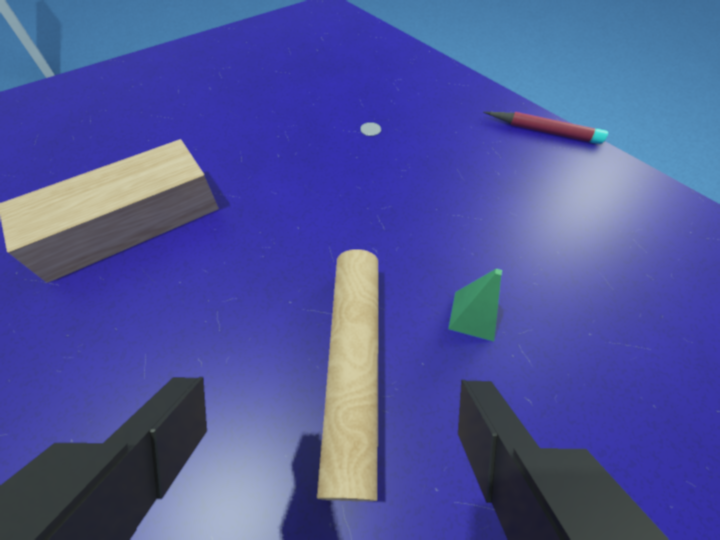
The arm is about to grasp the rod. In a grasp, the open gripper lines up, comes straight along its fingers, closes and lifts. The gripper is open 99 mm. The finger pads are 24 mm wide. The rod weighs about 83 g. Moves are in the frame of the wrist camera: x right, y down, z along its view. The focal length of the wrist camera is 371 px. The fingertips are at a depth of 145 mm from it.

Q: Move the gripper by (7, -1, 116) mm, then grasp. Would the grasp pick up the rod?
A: Yes.
